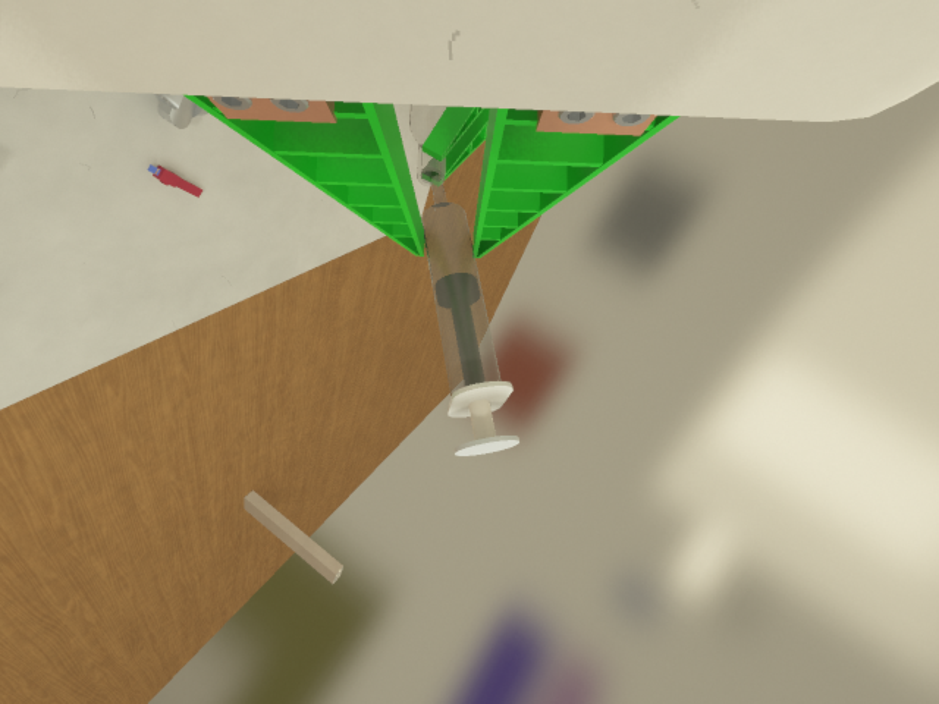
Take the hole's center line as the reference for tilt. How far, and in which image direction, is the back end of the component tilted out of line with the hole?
10° to the right
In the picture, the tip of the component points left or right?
left
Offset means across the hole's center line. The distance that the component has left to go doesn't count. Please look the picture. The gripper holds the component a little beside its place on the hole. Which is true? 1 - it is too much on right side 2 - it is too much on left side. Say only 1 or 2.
1
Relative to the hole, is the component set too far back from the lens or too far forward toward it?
Too far forward toward the lens, 2 mm.
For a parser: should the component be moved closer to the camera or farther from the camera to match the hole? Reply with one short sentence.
It should be moved farther from the camera.
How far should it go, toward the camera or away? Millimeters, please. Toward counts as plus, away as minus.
-2 mm
